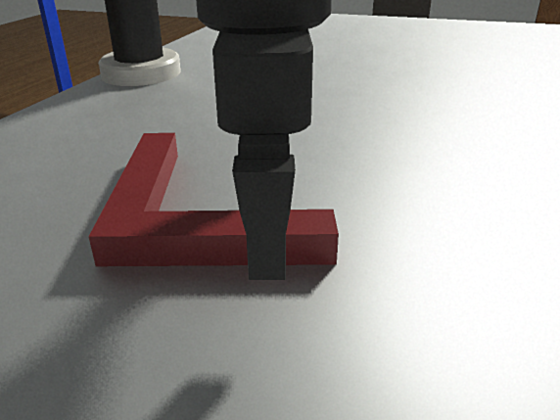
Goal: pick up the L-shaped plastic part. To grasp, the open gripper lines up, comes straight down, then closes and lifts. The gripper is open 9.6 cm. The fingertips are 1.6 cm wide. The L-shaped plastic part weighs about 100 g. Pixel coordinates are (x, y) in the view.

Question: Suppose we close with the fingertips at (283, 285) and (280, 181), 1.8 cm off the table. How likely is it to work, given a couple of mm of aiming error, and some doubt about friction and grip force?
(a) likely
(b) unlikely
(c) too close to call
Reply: c
